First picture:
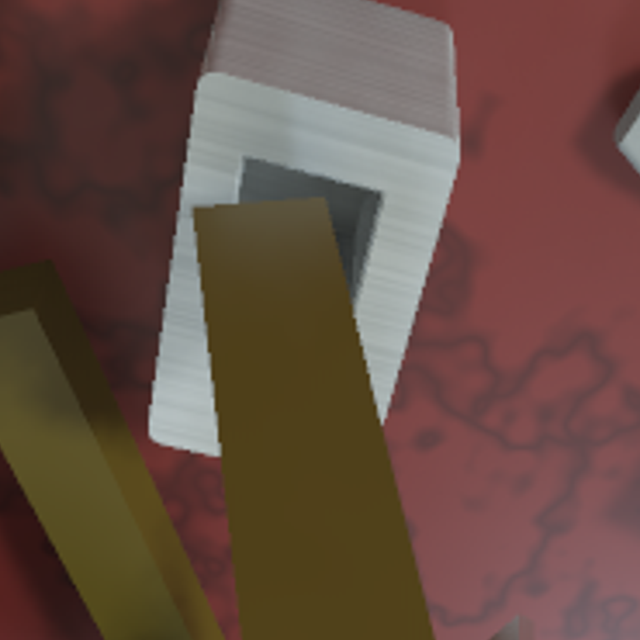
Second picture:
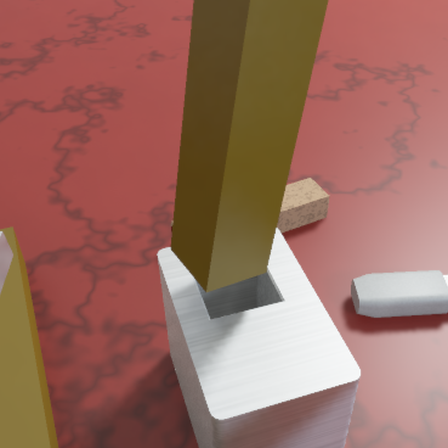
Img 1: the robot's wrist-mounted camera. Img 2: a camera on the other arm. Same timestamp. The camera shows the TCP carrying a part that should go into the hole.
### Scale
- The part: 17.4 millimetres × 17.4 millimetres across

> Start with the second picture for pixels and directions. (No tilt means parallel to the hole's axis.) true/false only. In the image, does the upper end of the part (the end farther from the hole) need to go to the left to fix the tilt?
true
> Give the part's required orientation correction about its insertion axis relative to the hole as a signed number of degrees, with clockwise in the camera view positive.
15°
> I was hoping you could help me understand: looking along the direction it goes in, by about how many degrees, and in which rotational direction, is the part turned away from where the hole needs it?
15° counterclockwise
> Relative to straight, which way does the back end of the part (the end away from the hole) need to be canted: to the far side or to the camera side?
Camera side
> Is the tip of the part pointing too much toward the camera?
Yes
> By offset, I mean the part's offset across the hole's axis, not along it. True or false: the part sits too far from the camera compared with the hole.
False
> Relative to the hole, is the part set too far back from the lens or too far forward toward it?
Too far forward toward the lens, 1.1 mm.
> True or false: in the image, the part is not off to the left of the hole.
False
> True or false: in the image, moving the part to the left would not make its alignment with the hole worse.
False
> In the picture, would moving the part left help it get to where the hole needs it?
No
